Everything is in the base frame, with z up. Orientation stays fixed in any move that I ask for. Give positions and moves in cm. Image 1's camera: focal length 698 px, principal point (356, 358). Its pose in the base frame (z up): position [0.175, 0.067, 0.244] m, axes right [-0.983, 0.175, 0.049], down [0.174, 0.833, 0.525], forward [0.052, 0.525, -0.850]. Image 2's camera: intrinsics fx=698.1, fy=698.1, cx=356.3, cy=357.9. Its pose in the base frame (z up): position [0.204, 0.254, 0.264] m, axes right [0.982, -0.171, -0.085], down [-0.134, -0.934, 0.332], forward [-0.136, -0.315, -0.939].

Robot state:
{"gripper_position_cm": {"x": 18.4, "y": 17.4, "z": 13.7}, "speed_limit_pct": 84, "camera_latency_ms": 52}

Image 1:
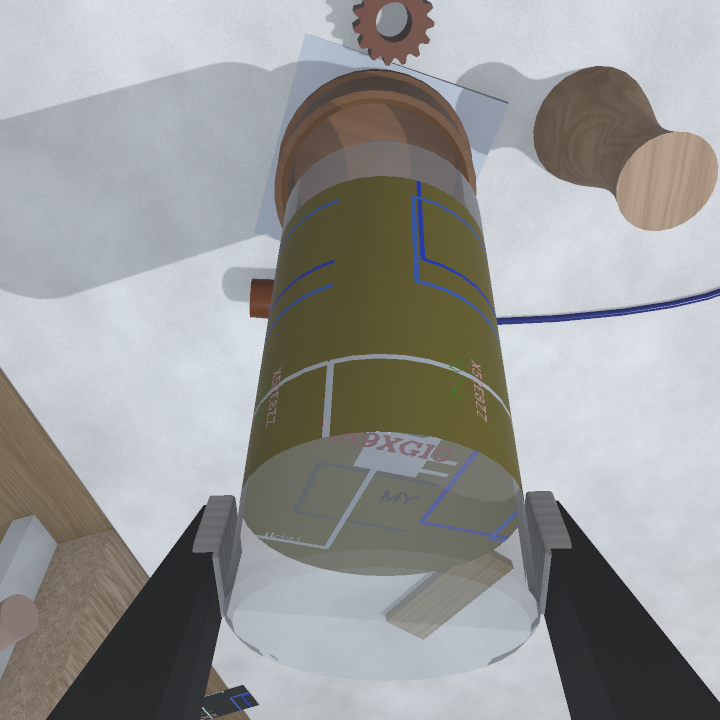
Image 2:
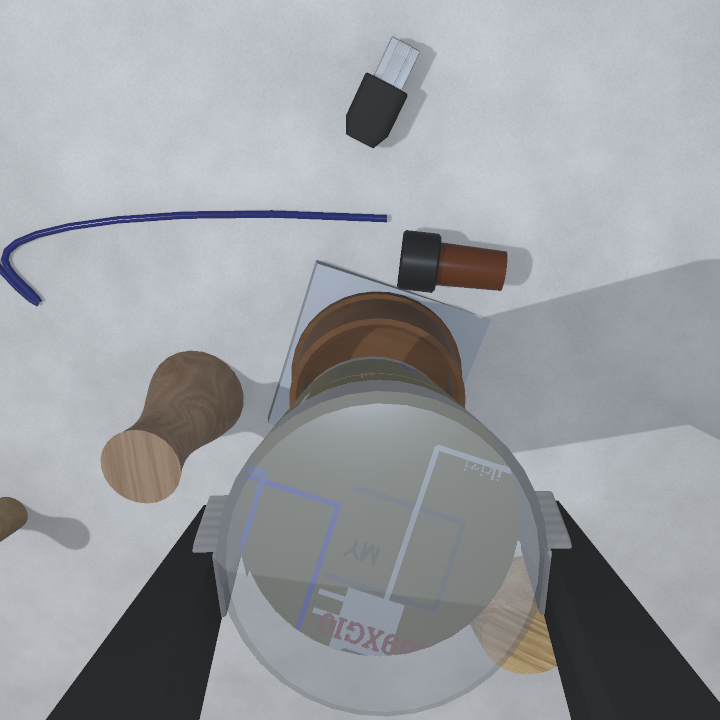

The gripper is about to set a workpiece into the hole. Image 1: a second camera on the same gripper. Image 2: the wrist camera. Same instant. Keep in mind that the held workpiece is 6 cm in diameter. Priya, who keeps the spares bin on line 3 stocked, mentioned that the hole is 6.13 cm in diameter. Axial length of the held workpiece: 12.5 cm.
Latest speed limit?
84%
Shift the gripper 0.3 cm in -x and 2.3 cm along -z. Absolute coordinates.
{"x": 18.1, "y": 17.4, "z": 11.4}
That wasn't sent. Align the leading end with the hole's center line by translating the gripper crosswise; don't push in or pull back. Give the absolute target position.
{"x": 18.6, "y": 17.4, "z": 13.7}
